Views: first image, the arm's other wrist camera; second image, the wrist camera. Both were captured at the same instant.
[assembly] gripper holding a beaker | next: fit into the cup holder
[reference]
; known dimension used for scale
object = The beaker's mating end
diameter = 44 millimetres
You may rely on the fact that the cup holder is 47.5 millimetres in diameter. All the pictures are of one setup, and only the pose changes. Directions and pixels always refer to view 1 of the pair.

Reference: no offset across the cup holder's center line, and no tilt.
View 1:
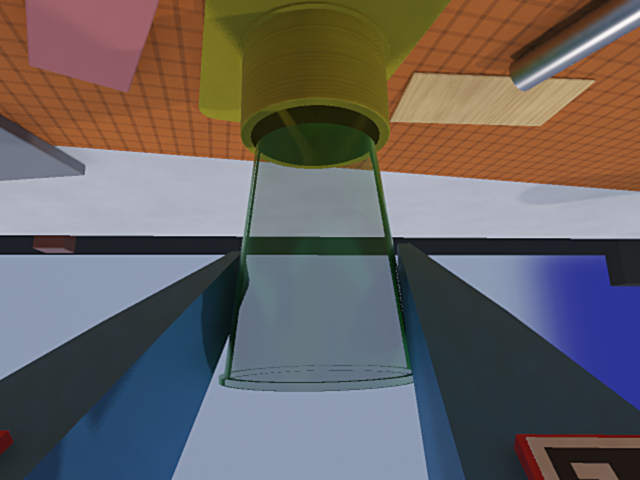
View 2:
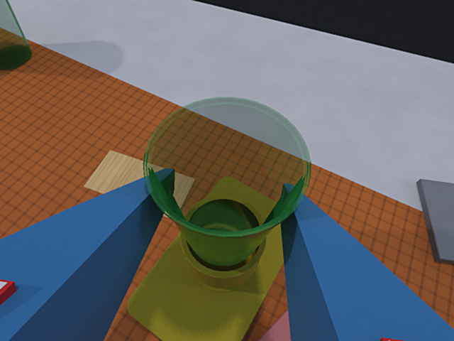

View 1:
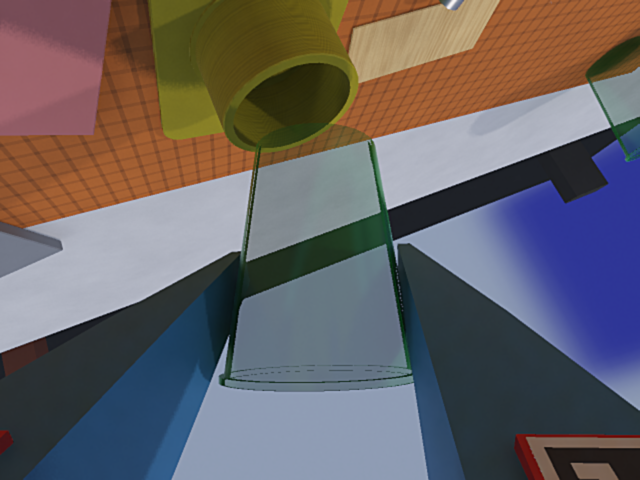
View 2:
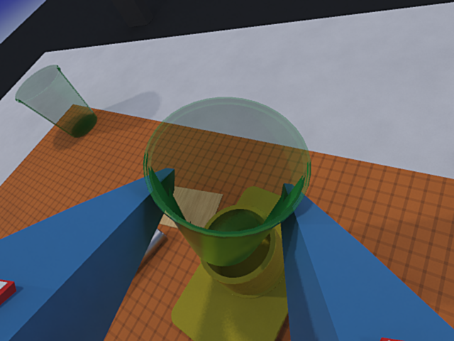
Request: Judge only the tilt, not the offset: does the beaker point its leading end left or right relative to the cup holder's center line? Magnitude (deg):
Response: 22° right
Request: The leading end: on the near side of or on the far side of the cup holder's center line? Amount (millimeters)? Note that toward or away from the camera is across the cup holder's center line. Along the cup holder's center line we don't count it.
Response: 0.0 mm
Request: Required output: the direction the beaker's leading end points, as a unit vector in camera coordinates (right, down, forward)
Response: [-0.02, -0.97, 0.23]

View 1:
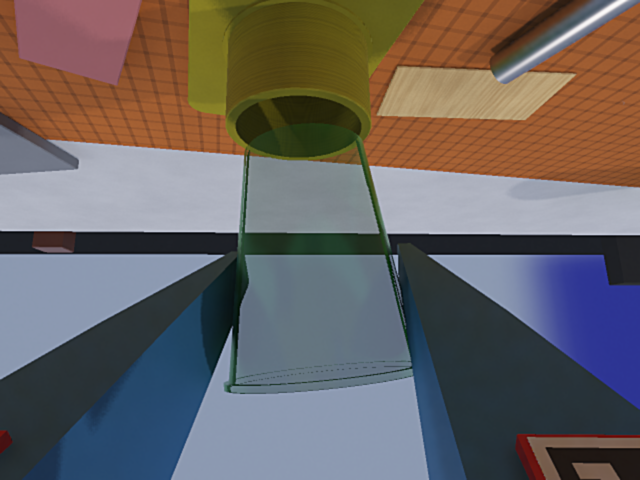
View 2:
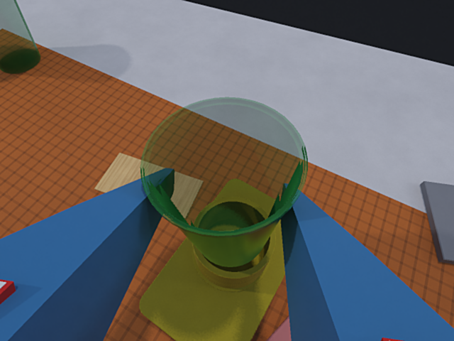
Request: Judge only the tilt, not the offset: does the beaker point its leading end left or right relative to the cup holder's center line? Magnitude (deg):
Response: 4° left
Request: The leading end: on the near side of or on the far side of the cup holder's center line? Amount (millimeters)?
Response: 2.1 mm to the near side
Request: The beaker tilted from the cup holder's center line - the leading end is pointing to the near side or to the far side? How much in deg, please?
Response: 1° to the far side
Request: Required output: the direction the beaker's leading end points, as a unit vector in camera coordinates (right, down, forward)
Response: [-0.09, -0.97, 0.24]

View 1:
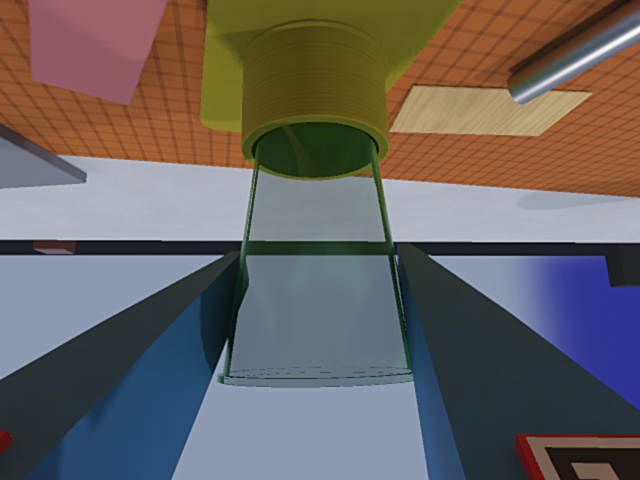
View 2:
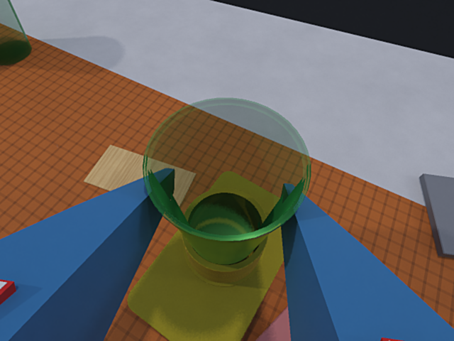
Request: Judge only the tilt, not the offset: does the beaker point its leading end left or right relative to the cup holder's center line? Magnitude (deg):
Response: 0°
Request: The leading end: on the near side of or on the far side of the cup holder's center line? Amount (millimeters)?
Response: 1.6 mm to the near side
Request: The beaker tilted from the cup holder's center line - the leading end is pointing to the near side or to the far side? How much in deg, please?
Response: 2° to the far side
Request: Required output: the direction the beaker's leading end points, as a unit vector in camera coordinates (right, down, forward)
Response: [-0.02, -0.97, 0.25]

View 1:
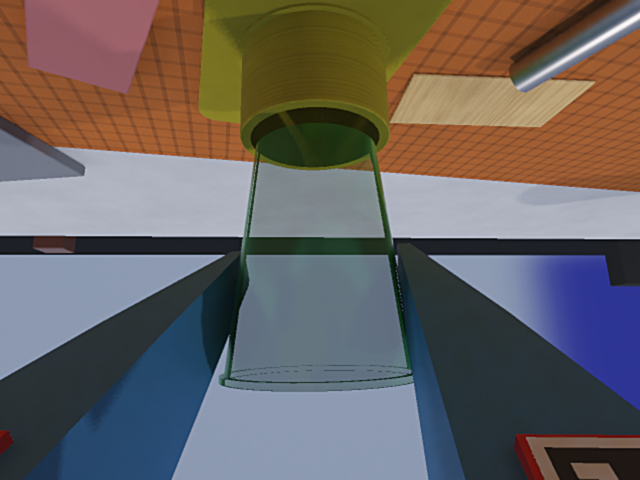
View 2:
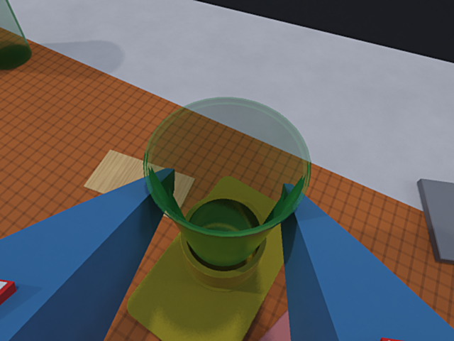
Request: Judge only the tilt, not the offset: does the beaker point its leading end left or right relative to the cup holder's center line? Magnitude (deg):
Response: 0°
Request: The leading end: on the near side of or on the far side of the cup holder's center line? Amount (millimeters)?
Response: 0.0 mm
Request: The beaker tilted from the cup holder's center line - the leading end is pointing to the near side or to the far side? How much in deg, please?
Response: 0°
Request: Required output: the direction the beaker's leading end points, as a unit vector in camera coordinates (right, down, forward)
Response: [-0.02, -0.97, 0.23]

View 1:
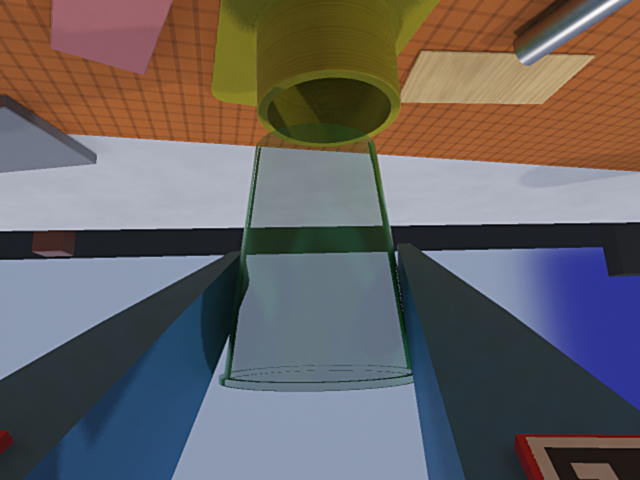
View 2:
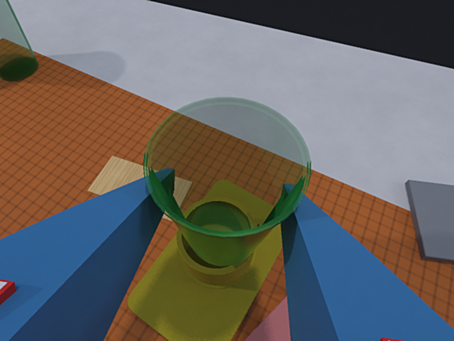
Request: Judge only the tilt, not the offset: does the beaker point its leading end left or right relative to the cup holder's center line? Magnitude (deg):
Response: 1° right
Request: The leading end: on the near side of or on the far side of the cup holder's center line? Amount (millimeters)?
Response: 3.3 mm to the near side
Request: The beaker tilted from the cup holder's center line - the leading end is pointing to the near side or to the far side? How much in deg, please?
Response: 0°
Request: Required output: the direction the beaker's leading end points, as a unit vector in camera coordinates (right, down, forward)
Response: [-0.02, -0.97, 0.23]
